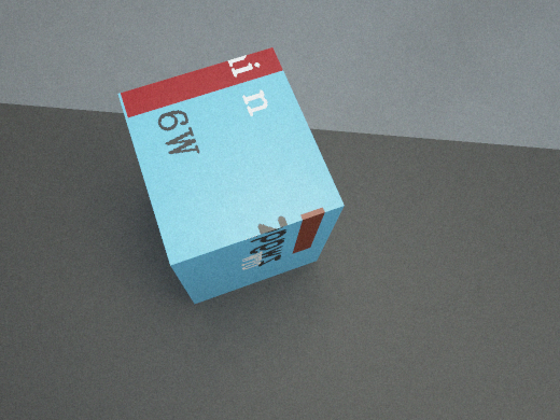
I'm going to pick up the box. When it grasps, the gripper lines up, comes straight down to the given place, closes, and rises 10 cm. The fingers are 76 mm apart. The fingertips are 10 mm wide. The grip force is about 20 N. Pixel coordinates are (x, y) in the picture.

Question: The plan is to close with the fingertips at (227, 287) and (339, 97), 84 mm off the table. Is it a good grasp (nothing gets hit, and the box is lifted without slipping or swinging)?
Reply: No.
